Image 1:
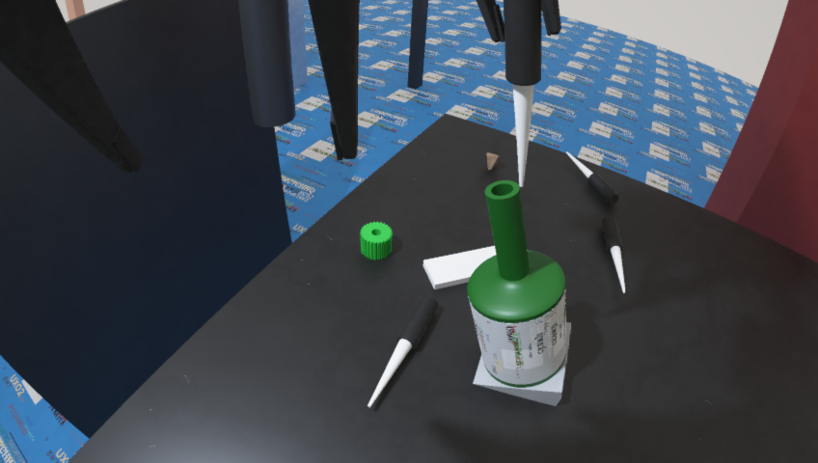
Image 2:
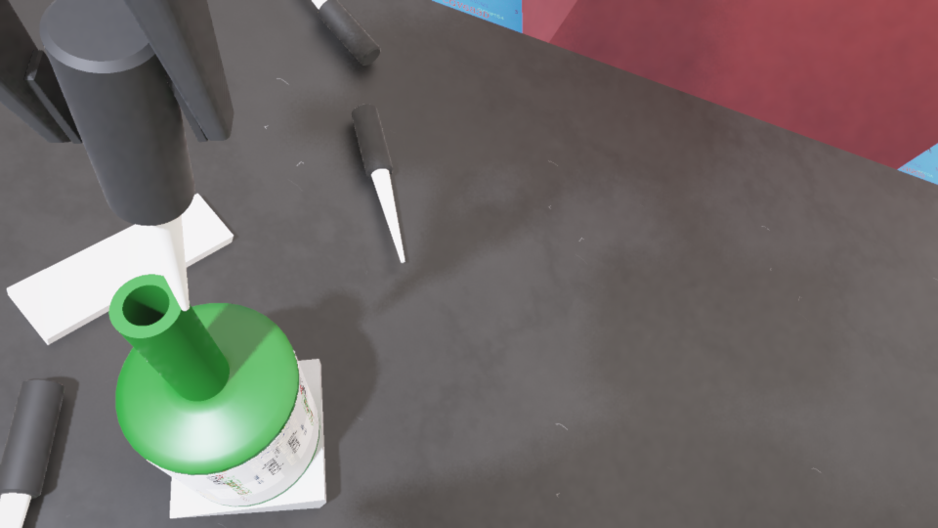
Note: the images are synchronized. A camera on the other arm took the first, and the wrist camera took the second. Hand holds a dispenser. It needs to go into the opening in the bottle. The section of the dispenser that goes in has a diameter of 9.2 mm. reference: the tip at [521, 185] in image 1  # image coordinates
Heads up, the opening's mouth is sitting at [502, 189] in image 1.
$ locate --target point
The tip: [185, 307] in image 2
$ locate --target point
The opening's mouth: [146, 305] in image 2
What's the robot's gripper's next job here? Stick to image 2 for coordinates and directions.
Swing the dispenser's tail end 9° to the left, pivoting on its tip. Shift the dispenser 11 mm to the left and 2 mm toward the top of the picture. Then guide it straight in.
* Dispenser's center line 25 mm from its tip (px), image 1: [522, 138]
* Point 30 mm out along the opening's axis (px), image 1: [492, 134]
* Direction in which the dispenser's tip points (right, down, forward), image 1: [0.11, 0.76, 0.64]
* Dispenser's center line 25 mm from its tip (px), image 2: [171, 261]
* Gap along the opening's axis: 4 mm
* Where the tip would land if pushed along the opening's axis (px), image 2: [189, 313]
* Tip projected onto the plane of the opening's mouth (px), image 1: [522, 192]
